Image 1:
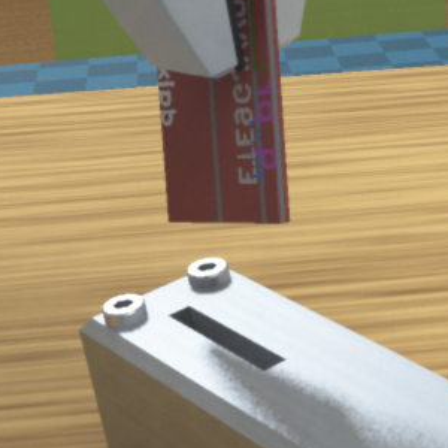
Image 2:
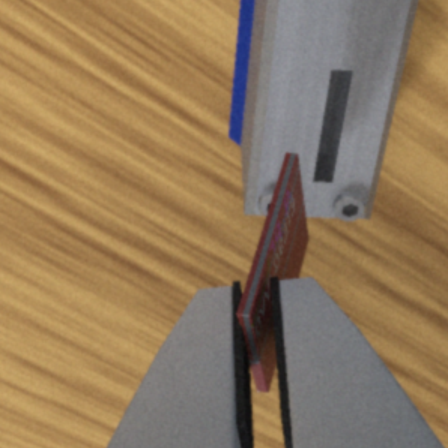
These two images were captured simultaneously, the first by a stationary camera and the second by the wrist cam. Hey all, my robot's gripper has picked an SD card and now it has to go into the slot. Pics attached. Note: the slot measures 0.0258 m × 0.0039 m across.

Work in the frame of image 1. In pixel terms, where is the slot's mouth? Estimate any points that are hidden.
[224, 336]
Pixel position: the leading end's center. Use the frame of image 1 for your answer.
[227, 222]
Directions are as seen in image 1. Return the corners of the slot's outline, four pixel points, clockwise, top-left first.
[166, 315], [189, 305], [287, 359], [264, 371]
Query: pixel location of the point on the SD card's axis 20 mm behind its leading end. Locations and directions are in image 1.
[217, 83]
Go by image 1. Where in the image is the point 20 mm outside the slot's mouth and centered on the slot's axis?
[199, 210]
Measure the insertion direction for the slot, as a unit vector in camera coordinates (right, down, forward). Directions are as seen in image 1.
[0.13, 0.90, 0.41]
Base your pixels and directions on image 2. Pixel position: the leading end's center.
[298, 197]
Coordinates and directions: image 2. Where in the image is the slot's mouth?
[332, 128]
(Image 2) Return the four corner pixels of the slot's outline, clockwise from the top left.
[331, 69], [353, 70], [332, 182], [312, 181]
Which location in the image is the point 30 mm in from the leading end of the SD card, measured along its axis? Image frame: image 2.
[256, 345]
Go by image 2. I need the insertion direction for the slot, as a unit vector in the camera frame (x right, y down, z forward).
[-0.09, -0.62, 0.78]
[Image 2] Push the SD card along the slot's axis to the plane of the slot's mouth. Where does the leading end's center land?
[292, 149]
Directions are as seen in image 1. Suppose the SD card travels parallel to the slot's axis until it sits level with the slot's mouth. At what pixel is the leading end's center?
[244, 307]
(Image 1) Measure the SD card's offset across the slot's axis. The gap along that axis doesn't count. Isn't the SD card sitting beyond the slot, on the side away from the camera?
Yes
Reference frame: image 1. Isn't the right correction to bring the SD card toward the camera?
Yes
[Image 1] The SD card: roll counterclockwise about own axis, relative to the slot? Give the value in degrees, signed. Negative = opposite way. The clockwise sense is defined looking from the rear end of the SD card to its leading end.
11
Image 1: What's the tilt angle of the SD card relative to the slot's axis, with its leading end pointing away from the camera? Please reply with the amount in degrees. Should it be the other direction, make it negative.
-19
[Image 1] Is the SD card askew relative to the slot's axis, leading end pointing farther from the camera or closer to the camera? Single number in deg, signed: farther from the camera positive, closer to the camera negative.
-19
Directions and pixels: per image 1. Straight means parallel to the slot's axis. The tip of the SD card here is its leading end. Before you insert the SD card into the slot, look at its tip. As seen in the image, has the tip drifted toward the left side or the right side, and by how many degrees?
The left side, 7 degrees
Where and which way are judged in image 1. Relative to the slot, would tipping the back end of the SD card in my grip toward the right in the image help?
No
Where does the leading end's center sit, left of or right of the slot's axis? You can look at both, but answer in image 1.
Right
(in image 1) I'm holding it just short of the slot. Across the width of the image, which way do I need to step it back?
To the left.
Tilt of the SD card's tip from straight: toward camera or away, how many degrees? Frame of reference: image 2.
Toward, 10°
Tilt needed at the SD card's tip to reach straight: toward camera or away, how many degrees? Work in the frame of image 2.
Away, 10°
